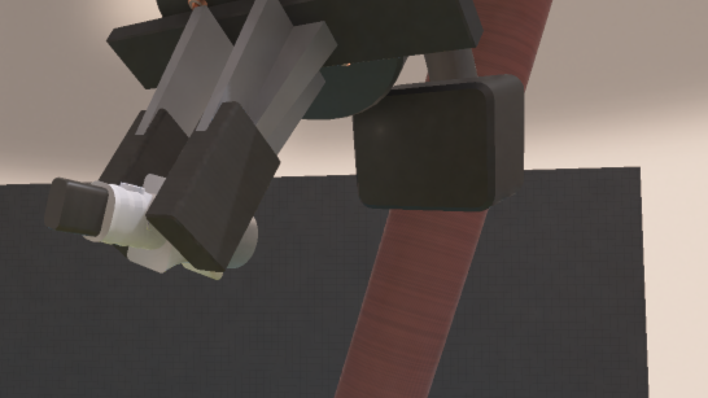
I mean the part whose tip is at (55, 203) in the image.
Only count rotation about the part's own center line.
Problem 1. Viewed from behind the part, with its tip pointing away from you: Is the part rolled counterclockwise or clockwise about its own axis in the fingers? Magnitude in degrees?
counterclockwise, 10 deg
